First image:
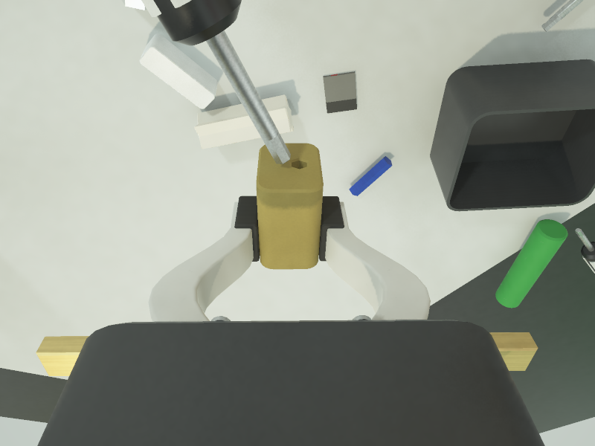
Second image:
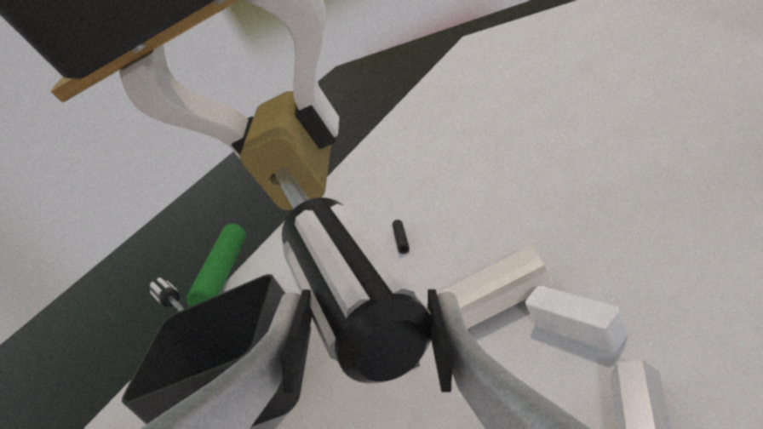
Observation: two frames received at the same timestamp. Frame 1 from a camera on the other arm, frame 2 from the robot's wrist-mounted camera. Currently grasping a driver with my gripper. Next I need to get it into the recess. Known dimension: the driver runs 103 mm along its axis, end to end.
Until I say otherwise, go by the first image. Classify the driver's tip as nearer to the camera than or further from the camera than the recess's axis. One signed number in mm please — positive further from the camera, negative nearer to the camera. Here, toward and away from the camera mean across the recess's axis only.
-3.4
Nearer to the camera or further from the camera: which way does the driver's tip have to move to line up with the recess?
Further
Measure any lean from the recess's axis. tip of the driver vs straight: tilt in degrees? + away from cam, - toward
+3°
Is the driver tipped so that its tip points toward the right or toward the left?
Its tip points toward the right.
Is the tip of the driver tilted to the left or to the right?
The tip is tilted to the right.
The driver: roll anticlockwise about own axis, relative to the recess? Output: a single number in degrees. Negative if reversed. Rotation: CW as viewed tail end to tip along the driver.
-5
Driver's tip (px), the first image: [284, 159]
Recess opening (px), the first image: [299, 163]
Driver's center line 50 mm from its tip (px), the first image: [201, 11]
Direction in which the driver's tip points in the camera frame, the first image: [0.41, 0.68, 0.61]
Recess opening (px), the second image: [277, 180]
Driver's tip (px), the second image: [282, 174]
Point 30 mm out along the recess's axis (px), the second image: [264, 233]
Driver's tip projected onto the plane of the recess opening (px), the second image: [283, 168]
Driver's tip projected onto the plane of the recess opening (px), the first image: [284, 168]
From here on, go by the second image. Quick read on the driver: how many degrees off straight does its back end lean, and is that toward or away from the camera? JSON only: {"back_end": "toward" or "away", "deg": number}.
{"back_end": "toward", "deg": 20}
